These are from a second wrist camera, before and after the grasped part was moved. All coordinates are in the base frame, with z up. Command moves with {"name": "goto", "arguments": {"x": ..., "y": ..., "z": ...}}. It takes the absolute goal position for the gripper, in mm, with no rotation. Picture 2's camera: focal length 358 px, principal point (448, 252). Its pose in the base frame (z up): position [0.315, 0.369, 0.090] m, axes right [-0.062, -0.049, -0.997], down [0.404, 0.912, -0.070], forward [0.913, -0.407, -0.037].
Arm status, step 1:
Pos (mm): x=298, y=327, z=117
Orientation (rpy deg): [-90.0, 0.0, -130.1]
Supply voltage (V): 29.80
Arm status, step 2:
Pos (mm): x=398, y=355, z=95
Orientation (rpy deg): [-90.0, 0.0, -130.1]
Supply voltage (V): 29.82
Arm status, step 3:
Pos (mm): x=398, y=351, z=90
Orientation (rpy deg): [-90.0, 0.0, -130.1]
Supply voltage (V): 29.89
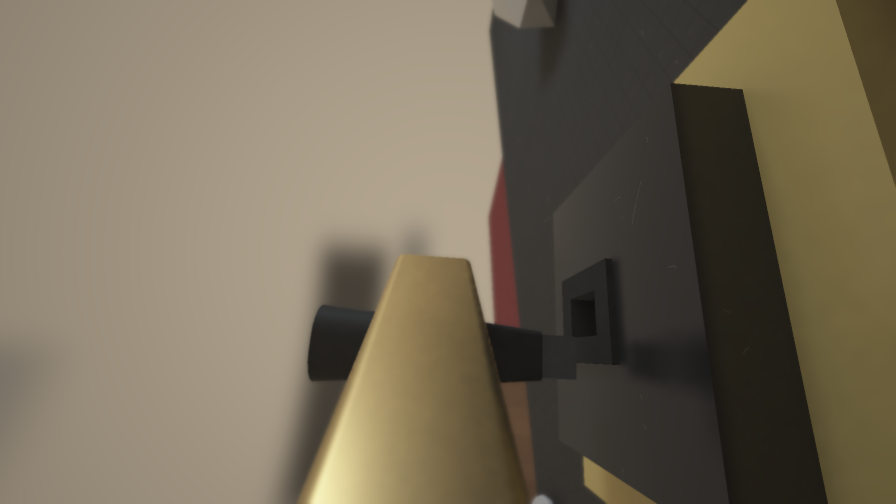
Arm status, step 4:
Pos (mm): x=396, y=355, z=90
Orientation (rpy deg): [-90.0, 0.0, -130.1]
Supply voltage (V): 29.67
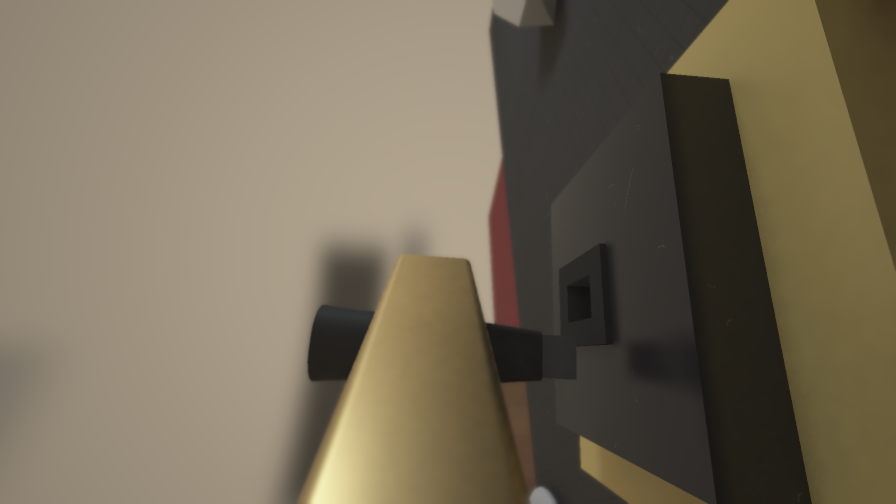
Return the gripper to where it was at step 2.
{"name": "goto", "arguments": {"x": 398, "y": 355, "z": 95}}

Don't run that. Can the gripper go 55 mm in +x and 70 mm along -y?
{"name": "goto", "arguments": {"x": 451, "y": 285, "z": 90}}
